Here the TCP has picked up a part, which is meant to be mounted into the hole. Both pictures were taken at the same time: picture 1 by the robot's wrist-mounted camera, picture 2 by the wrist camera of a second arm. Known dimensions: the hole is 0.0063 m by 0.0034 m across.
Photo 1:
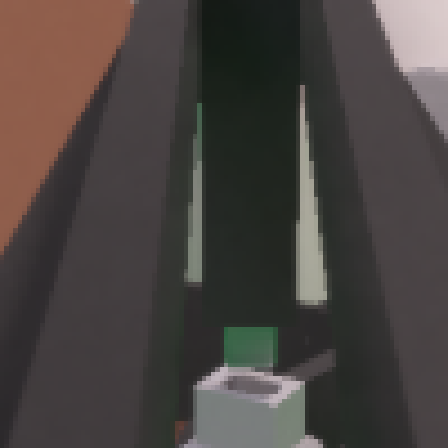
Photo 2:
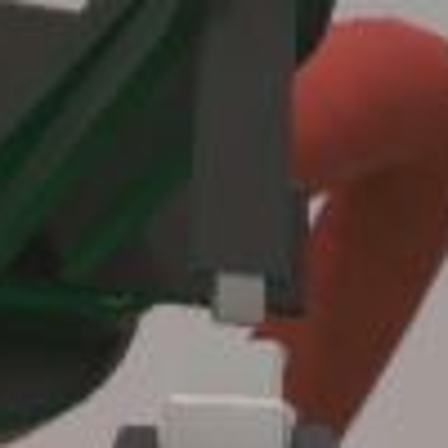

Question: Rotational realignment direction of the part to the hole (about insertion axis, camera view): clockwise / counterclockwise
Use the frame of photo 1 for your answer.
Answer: clockwise
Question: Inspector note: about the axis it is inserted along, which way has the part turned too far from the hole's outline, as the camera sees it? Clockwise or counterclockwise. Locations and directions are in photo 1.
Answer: counterclockwise
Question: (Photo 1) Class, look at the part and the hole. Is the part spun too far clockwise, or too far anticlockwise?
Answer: anticlockwise
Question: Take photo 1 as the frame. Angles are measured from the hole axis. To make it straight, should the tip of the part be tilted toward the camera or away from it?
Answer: The tip should be tilted 5° toward the camera.
